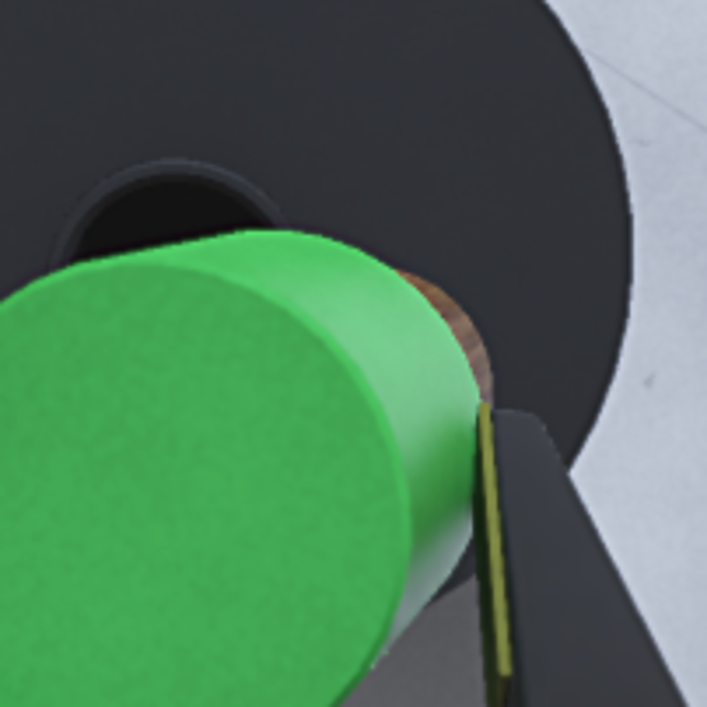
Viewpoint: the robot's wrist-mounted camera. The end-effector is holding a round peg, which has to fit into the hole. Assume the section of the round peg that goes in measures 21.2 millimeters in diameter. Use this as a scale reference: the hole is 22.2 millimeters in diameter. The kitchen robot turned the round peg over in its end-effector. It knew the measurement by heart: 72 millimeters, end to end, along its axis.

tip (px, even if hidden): (372, 387)
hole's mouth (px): (175, 292)
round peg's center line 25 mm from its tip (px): (313, 422)
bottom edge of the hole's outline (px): (176, 399)
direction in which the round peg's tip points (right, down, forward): [0.23, -0.05, 0.97]
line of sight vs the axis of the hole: 9 degrees
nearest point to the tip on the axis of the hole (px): (163, 357)
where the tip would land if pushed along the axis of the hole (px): (354, 317)
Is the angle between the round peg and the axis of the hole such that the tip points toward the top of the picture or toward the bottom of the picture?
down
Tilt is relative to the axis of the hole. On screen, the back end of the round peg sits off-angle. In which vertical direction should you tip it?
Down
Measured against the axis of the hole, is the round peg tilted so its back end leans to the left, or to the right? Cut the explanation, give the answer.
left
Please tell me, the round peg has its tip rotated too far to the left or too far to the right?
Too far to the right.
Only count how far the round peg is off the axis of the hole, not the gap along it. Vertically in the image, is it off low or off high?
Low
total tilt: 14 degrees
